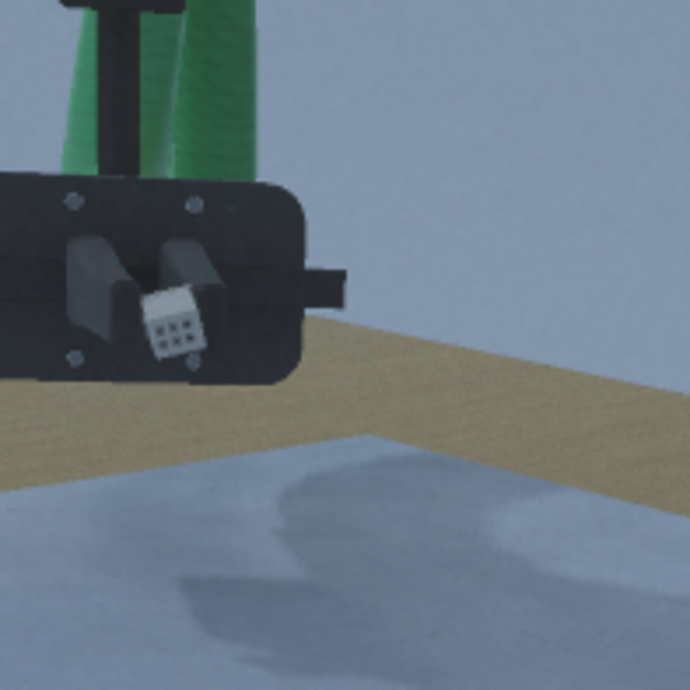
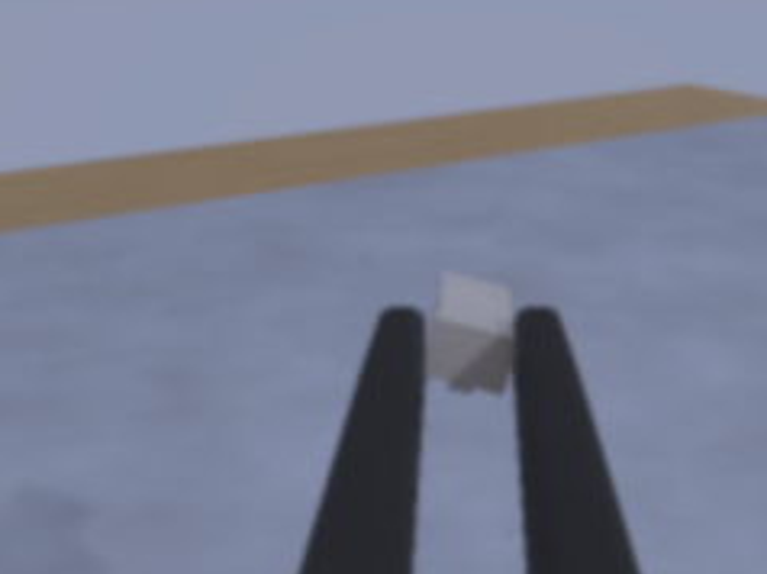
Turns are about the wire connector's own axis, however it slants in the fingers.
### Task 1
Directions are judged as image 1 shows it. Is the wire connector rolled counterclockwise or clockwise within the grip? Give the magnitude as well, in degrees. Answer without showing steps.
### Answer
Counterclockwise, 14.8°
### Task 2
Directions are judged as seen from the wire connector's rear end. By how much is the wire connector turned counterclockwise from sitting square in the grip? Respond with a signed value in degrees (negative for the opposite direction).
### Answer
-14.8
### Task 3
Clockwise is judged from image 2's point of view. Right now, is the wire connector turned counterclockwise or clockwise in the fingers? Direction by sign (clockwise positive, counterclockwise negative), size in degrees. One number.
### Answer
14.8
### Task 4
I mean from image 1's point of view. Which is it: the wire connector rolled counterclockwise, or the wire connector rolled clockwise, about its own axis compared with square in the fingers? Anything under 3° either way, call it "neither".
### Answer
Counterclockwise
